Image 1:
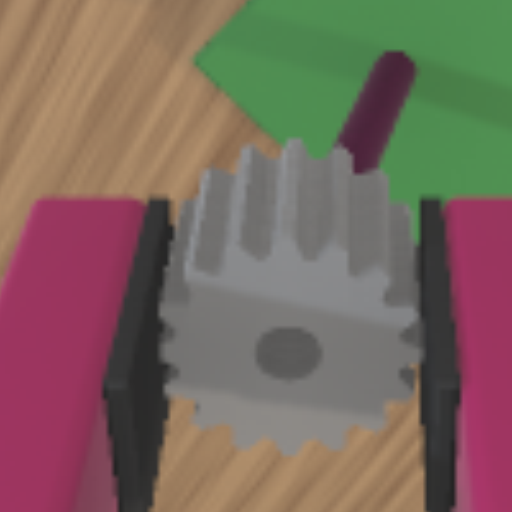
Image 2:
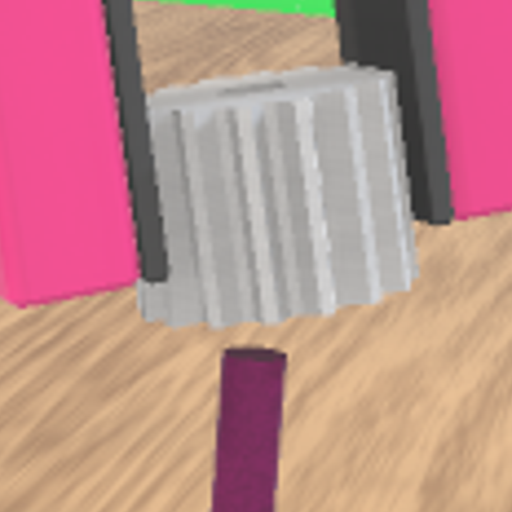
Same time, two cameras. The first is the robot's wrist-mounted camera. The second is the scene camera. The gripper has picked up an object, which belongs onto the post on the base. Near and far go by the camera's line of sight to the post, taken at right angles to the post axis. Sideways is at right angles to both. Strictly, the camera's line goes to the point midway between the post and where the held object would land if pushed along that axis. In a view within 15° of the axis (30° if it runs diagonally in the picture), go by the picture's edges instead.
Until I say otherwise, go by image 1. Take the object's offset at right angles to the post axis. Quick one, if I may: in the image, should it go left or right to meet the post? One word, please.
right
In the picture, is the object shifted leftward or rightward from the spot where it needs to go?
It's shifted leftward.
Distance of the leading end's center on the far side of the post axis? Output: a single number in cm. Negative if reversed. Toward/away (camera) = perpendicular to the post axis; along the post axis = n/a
0.29
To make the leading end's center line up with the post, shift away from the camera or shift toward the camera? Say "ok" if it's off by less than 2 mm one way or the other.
toward
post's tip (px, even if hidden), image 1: [332, 207]
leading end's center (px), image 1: [296, 245]
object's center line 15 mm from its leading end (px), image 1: [289, 340]
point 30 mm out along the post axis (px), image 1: [252, 381]
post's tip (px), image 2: [254, 353]
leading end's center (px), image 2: [279, 293]
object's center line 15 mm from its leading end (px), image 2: [254, 111]
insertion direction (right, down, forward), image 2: [-0.08, 0.99, 0.13]
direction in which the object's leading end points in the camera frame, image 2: [0.13, 0.98, 0.14]
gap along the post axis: 0.45 cm
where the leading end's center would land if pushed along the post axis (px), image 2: [275, 347]
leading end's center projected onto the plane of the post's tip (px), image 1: [306, 224]
